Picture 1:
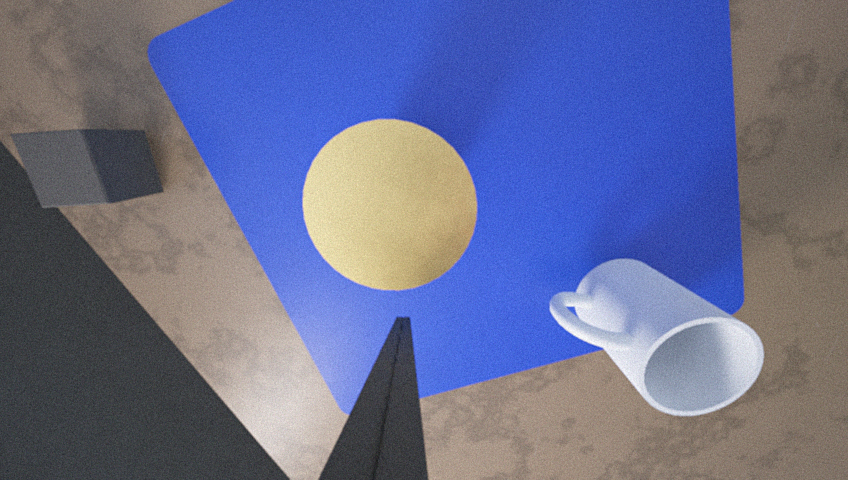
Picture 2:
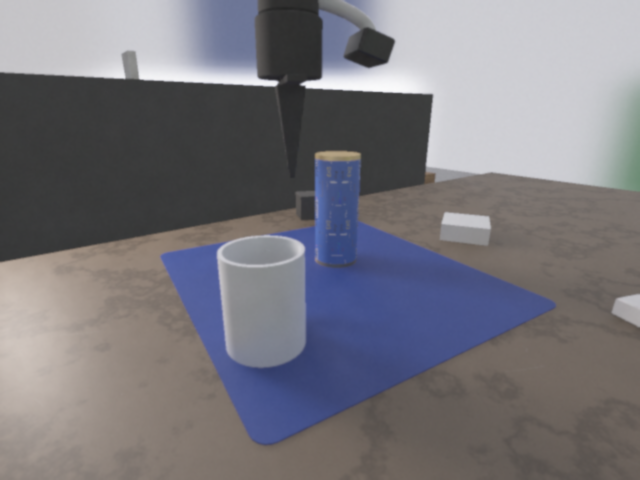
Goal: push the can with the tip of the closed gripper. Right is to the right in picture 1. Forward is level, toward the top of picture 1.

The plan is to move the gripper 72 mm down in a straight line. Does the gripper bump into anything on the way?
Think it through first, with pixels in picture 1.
Path of the gripper's tip: [403, 320] to [412, 259]
Height above the table: 108 mm to 36 mm
Nothing is in the way.
Answer: No
